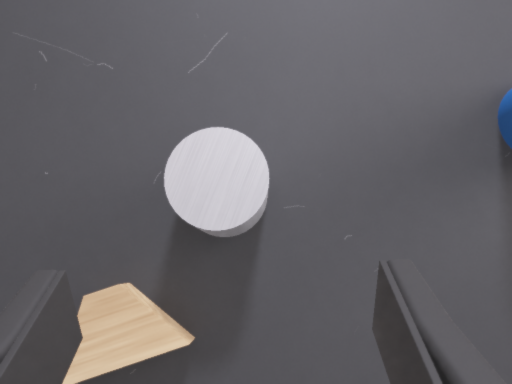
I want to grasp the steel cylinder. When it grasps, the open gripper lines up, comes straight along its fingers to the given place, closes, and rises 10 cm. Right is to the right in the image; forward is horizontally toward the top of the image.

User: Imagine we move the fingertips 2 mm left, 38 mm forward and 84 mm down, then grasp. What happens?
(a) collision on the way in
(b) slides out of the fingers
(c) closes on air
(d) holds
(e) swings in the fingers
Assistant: d

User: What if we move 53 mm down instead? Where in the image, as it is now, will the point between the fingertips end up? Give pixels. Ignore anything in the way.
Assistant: (235, 289)

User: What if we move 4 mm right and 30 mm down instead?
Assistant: (242, 293)
